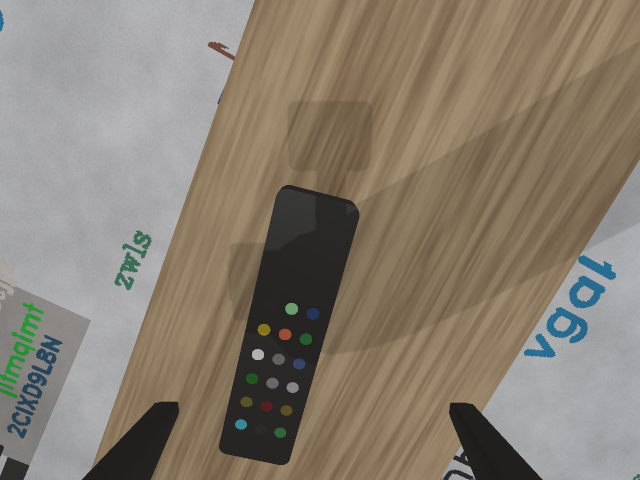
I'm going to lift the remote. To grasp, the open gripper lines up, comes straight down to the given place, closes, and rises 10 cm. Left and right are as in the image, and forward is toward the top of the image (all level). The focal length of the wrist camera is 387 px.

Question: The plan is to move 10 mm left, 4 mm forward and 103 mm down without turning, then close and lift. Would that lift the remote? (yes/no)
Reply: no
